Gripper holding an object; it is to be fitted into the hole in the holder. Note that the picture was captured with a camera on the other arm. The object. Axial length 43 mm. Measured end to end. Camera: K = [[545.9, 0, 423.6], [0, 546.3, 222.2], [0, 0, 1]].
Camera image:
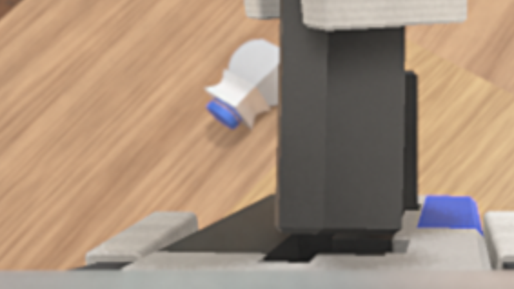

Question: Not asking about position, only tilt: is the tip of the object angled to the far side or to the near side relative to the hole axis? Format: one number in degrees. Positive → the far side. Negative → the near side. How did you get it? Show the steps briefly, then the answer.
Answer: If it were straight, the object would be seen about 77° from end-on
It's seen about 89° from end-on
Its back end leans 89 - 77 = 12° to the far side, so its tip points to the near side
=> -12

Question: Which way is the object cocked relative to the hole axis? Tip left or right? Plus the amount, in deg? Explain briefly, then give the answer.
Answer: Tip at (338, 233)
30 mm back along its center line: (342, 48)
If it were straight, that would be at (332, 38)
The difference has a component of 9.7 px right
At about 6.49 px/mm, that's 9.7 / 6.49 = 1.5 mm
Its back end leans asin(1.5 / 30) = 3° that way, so its tip points left
=> 3° left

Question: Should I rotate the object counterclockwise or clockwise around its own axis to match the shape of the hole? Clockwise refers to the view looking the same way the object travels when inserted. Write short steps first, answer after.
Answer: Across its tip, its midline runs from (282, 232) to (391, 234)
Matched to the hole, that would run from (284, 232) to (392, 234)
So it's rolled about 20° counterclockwise
=> Clockwise

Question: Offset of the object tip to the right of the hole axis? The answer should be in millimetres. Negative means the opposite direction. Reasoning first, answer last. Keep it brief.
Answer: Tip at (338, 233), hole at (343, 245)
Gap along the axis ≈ 1.6 mm
Pushed straight in, it lands at (338, 242)
Its miss has a component of 4.8 px left
Scale that way ≈ 6.28 px/mm
Offset = 4.8 / 6.28 = 0.8 mm
=> -0.8

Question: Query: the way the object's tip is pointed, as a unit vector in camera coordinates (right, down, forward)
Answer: [-0.02, 1.00, 0.00]

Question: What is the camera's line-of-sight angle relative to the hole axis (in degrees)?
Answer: 75

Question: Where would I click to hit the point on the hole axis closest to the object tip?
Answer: (343, 235)

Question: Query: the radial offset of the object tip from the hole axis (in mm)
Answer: 1.8
